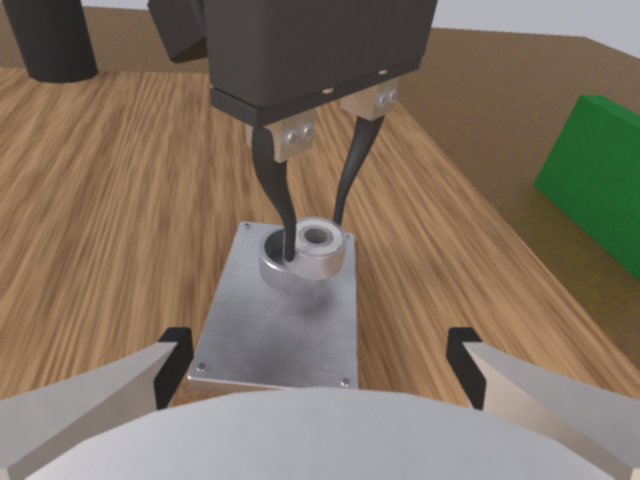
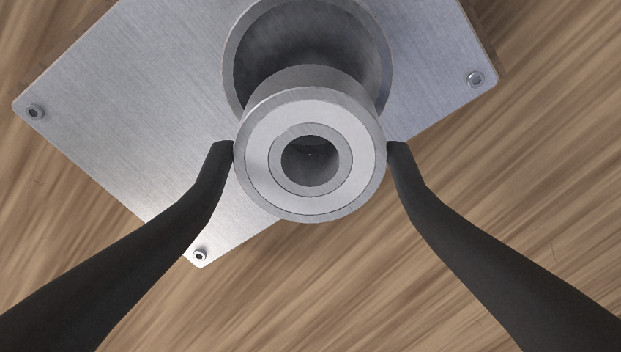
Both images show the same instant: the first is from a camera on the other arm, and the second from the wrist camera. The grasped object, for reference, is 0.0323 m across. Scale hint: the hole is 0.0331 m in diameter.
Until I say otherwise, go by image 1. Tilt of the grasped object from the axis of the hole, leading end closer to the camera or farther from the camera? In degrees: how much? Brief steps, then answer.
If it were straight, the grasped object would be seen about 47° from end-on
It's seen about 47° from end-on
Its rear end leans 47 - 47 = 0°
=> 0°

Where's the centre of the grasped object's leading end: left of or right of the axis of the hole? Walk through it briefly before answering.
Leading end at (313, 257), hole at (294, 246)
Gap along the axis ≈ 0.1 mm
Pushed straight in, it lands at (313, 257)
Its miss has a component of 19.5 px right
Scale that way ≈ 1.88 px/mm
Offset = 19.5 / 1.88 = 10.4 mm
=> right

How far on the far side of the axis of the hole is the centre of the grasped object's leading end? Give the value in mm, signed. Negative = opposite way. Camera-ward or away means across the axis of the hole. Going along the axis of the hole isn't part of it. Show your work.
Image 1: leading end at (313, 257), hole at (294, 246)
Image 2: leading end at (310, 131), hole at (307, 78)
Let g be the gap along the axis, d the offset away from image 1's camera, and s the offset to the right in image 1
s ≈ 10.4 mm
In image 1 it looks -5.0 mm out along the axis: 0.75 g + 0.66 d - 0.02 s = -5.0
In image 2 it looks 12.1 mm out along the axis: 0.31 g - 0.6 d + 0.73 s = 12.1
Solving: g = 0.2 mm, d = -7.4 mm
=> -7.4
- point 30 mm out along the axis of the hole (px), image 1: (298, 201)
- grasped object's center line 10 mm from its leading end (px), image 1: (315, 243)
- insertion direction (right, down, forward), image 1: [-0.10, 0.76, 0.65]
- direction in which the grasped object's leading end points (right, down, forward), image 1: [-0.10, 0.76, 0.65]
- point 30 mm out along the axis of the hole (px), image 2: (306, 137)
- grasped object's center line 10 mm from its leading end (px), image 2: (310, 150)
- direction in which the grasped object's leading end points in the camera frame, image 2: [-0.01, -0.51, 0.86]
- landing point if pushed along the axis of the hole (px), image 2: (310, 131)

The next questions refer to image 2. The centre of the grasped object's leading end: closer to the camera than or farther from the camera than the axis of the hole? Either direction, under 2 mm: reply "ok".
farther
